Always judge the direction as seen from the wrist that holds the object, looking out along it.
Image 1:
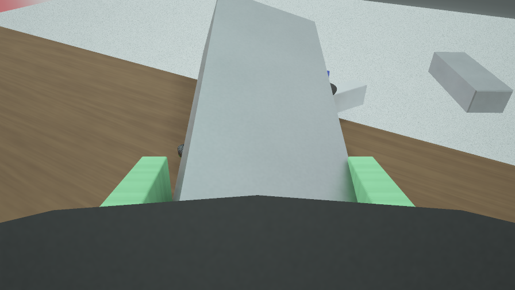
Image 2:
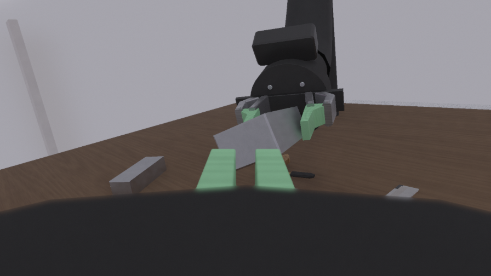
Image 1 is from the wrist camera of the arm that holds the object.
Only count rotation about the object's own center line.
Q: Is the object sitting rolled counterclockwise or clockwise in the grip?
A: clockwise
